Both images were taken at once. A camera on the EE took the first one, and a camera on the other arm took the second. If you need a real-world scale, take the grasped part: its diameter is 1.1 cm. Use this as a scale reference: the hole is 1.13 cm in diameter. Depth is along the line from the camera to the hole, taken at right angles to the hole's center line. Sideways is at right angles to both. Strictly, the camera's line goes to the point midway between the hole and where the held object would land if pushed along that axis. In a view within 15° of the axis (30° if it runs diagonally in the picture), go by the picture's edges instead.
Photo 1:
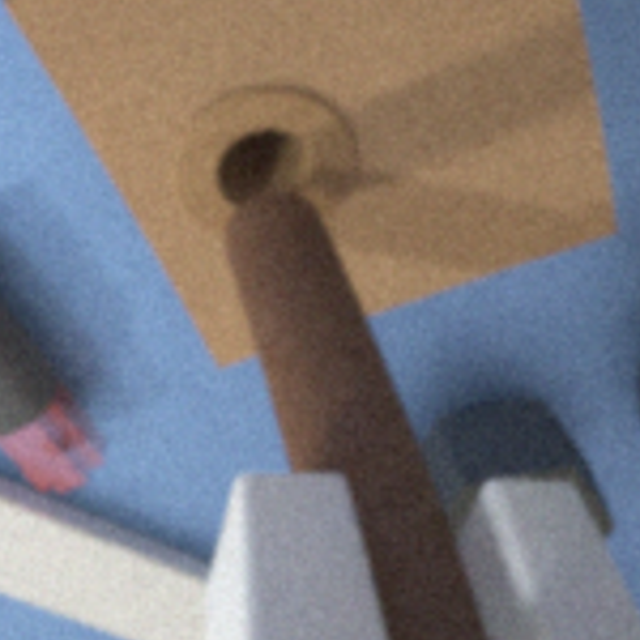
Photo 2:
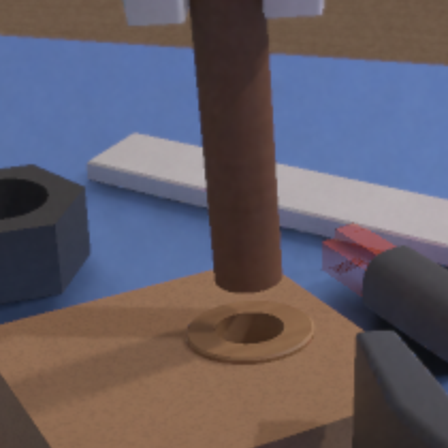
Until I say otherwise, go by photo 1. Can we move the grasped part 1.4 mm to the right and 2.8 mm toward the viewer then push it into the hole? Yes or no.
No. Tilt the grasped part's rear end 3° away from the viewer, pivoting on its leading end. Then make that move, and push it straight in.
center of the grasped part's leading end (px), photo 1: (274,235)
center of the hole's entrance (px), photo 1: (266,172)
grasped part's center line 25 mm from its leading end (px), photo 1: (331,390)
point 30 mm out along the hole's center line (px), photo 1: (328,357)
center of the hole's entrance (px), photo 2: (249,327)
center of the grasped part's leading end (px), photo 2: (248,277)
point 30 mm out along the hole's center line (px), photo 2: (238,149)
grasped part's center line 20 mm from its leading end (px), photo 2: (239,161)
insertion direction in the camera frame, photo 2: [0.07, 0.89, 0.44]
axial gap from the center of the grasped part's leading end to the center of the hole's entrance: 7.5 mm
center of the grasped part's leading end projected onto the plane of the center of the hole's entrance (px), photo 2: (250,319)
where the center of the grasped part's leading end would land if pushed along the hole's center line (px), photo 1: (260,195)

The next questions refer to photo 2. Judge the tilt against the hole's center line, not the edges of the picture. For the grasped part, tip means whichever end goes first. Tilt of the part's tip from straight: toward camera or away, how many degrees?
Away, 3°

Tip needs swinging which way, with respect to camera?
Toward the camera.
